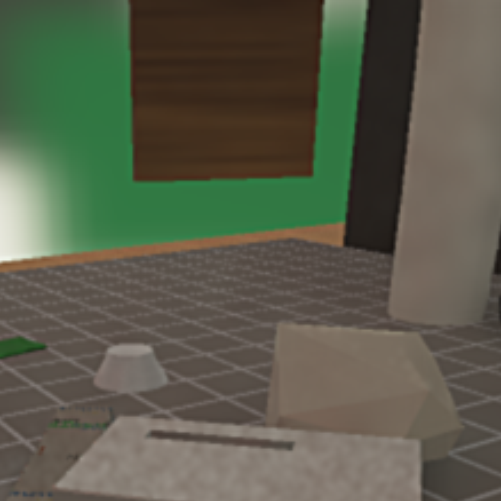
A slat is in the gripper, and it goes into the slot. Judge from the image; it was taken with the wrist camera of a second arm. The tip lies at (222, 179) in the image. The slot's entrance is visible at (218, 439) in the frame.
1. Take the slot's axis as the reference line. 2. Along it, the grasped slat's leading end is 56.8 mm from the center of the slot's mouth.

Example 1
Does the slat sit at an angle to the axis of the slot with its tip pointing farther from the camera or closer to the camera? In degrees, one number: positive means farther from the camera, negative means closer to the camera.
-4
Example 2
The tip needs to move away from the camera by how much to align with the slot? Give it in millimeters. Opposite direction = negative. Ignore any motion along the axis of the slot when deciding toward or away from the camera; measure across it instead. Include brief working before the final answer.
Tip at (222, 179), slot at (218, 439)
Gap along the axis ≈ 56.8 mm
Pushed straight in, it lands at (215, 449)
Its miss has a component of 9.8 px closer to the camera
Scale that way ≈ 1.57 px/mm
Offset = 9.8 / 1.57 = 6.2 mm
So: +6.2
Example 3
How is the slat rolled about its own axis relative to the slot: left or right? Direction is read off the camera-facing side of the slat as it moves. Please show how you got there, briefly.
Across its tip, its midline runs from (135, 182) to (308, 176)
Matched to the slot, that would run from (137, 181) to (313, 177)
So it's rolled about 26° right
So: right
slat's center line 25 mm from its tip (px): (226, 28)
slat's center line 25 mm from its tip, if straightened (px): (227, 27)
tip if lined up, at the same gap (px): (227, 176)
